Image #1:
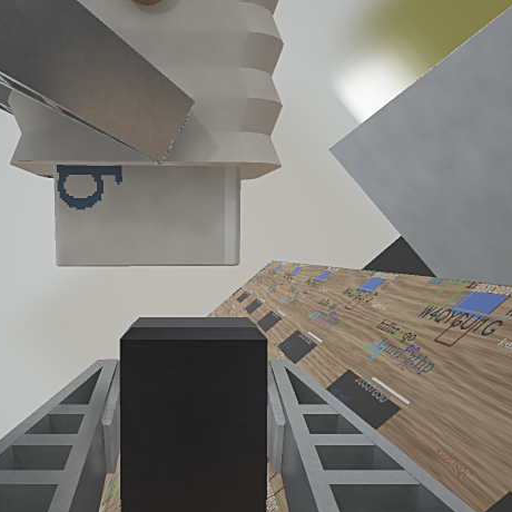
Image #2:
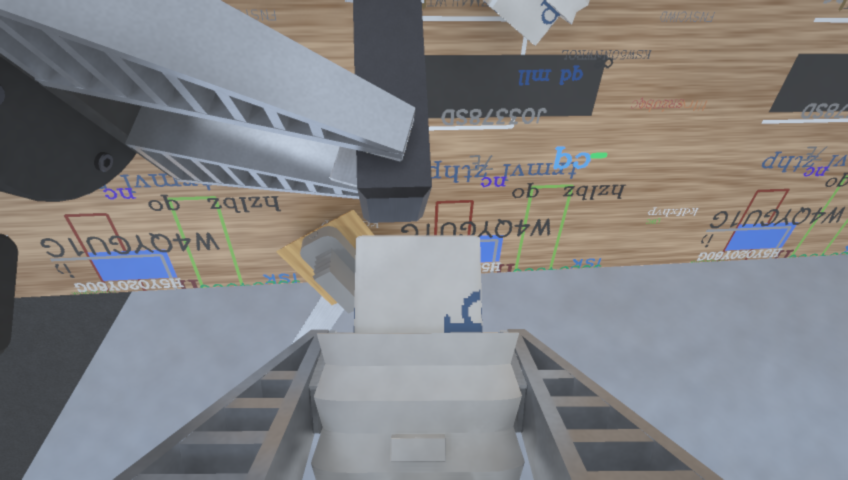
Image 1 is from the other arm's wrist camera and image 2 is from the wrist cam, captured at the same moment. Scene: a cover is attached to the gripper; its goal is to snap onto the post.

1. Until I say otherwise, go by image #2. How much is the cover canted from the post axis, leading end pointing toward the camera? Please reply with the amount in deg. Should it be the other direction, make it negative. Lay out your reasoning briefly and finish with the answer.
If it were straight, the cover would be seen about 80° from end-on
It's seen about 80° from end-on
Its tail end leans 80 - 80 = 0°
Answer: 0

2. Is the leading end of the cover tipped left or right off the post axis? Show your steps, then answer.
Leading end at (418, 250)
30 mm back along its center line: (418, 404)
If it were straight, that would be at (425, 404)
The difference has a component of 7.5 px left
At about 5.2 px/mm, that's 7.5 / 5.2 = 1.4 mm
Its tail end leans asin(1.4 / 30) = 3° that way, so its leading end points right
Answer: Right

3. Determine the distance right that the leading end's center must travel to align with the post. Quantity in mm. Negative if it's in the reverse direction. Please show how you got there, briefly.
Leading end at (418, 250), post at (394, 211)
Gap along the axis ≈ 10.7 mm
Pushed straight on, it lands at (415, 200)
Its miss has a component of 21.9 px right
Scale that way ≈ 4.57 px/mm
Offset = 21.9 / 4.57 = 4.8 mm
Answer: -4.8

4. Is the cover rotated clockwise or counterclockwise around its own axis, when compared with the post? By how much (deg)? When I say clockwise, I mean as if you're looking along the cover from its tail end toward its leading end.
4° counterclockwise

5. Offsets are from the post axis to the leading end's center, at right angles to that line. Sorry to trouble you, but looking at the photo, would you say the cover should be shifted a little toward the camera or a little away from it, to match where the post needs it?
away

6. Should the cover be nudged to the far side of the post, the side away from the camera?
Yes
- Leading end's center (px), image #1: (150, 261)
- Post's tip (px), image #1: (193, 321)
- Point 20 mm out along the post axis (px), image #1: (193, 209)
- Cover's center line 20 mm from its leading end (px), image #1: (149, 152)
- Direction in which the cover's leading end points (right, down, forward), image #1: [0.00, 1.00, 0.09]
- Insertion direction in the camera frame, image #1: [0.00, 1.00, 0.04]
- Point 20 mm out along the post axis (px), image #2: (397, 299)
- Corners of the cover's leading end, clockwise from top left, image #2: (354, 235), (481, 235), (463, 262), (372, 262)
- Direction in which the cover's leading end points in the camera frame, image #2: [0.00, -0.98, 0.20]
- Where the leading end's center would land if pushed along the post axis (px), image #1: (150, 318)

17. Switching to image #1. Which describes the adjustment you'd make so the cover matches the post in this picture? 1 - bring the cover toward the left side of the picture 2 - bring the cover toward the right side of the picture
2

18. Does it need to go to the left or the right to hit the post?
right
